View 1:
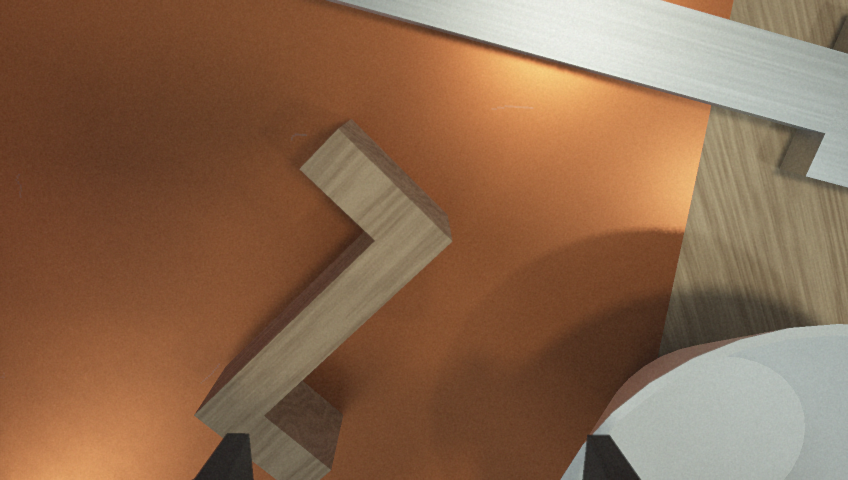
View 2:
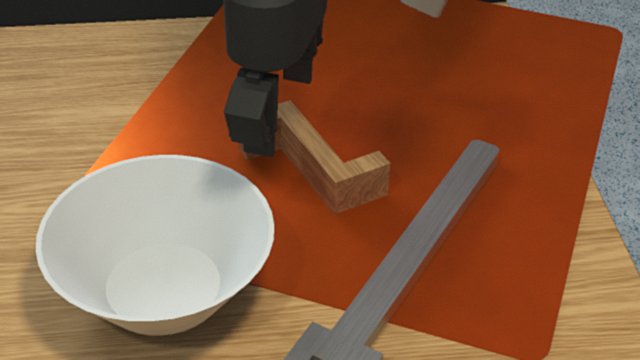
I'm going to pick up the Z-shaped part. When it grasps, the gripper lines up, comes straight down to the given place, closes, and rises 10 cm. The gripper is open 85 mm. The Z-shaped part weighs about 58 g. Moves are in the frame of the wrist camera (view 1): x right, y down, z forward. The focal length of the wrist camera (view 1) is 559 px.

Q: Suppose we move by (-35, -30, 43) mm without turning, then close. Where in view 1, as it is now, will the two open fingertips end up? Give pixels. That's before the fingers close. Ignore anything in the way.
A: (188, 327) and (443, 328)

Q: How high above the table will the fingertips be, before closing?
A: 30 mm

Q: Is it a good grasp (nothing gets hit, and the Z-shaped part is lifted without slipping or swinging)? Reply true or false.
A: true
